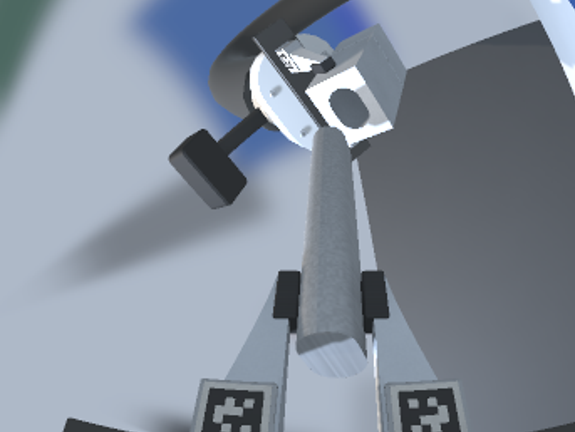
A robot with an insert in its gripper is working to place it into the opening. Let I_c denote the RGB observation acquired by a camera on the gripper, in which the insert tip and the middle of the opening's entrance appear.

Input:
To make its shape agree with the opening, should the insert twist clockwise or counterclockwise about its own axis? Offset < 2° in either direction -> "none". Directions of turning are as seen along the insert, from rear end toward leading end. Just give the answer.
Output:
counterclockwise
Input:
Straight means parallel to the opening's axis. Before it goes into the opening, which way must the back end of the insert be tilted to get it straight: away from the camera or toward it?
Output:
The back end must be tilted 13° away from the camera.
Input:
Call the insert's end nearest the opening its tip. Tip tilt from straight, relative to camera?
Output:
13° away from the camera.
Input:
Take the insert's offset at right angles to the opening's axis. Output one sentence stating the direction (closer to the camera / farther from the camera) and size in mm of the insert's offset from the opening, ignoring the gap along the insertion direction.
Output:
The insert is 7.9 mm farther from the camera.
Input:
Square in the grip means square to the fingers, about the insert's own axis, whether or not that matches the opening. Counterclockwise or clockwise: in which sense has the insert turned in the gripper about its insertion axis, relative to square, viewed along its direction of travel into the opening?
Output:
Counterclockwise
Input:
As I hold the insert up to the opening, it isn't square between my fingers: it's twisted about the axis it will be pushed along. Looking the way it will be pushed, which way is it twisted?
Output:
Counterclockwise
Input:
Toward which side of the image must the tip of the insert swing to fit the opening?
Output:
Right
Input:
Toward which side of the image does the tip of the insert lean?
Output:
Left
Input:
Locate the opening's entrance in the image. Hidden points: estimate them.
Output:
[349, 109]
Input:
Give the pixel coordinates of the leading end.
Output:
[332, 147]
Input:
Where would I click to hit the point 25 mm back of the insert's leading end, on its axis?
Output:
[332, 176]
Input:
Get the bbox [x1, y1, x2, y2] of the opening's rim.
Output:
[328, 88, 369, 128]
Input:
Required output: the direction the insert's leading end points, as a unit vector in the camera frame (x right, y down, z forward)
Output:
[0.00, -0.63, 0.77]
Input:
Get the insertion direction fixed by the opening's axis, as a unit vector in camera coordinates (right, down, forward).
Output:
[0.25, -0.72, 0.65]
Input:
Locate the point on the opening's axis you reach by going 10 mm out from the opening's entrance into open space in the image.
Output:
[344, 119]
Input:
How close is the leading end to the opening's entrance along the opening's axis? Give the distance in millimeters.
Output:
24.2 mm
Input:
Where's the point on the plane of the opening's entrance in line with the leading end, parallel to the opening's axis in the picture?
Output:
[344, 120]
